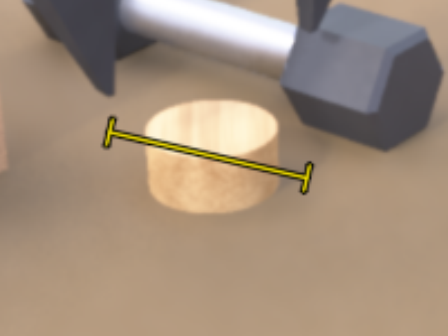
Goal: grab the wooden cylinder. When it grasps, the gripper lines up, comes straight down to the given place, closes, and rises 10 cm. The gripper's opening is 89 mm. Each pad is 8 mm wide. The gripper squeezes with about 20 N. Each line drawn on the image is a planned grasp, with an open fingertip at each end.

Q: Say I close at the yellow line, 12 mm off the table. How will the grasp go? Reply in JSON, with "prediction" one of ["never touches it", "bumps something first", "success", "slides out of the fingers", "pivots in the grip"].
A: {"prediction": "success"}
